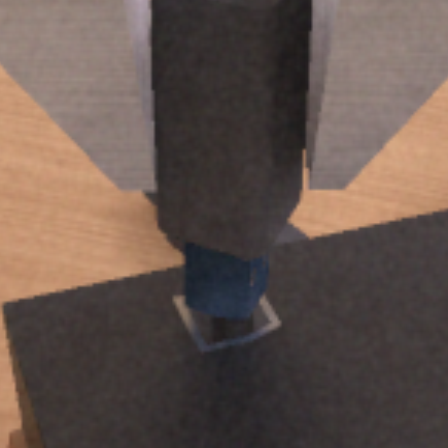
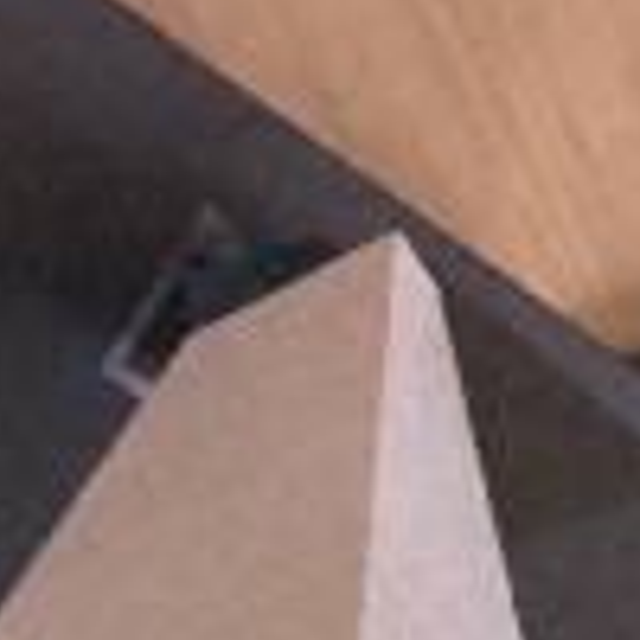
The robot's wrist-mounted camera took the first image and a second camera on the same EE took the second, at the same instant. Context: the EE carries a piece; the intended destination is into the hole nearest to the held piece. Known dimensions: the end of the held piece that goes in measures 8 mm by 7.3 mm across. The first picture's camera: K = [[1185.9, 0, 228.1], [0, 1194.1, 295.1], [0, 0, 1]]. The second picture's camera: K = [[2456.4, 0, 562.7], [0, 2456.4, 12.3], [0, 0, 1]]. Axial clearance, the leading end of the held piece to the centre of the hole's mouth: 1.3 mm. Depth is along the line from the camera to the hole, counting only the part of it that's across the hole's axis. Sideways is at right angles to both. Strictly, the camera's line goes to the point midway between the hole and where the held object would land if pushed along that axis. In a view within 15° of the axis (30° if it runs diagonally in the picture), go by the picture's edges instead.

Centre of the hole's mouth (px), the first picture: (228, 315)
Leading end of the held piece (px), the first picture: (228, 295)
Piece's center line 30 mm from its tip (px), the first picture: (232, 69)
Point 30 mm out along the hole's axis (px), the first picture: (219, 70)
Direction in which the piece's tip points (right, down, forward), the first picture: [-0.01, 0.72, 0.69]
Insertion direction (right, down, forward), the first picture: [0.03, 0.81, 0.59]
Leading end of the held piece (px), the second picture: (259, 310)
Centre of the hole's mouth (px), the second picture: (220, 330)
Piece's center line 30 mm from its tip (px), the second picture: (479, 538)
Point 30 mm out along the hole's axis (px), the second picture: (485, 481)
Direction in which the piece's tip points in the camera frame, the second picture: [-0.44, -0.24, 0.87]
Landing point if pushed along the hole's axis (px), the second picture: (249, 305)
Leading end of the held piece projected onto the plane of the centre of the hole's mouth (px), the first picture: (228, 304)
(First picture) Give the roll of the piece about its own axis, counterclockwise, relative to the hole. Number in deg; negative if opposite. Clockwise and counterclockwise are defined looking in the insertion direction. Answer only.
-42
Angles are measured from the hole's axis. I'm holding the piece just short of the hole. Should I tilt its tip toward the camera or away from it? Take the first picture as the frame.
Toward the camera.
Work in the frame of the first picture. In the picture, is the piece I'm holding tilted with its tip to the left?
Yes
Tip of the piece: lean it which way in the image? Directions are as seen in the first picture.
Right
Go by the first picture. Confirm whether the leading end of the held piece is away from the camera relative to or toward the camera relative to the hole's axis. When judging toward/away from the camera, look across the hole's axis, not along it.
Away
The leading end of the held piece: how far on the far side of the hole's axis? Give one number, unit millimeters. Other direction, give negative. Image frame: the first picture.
+2.1
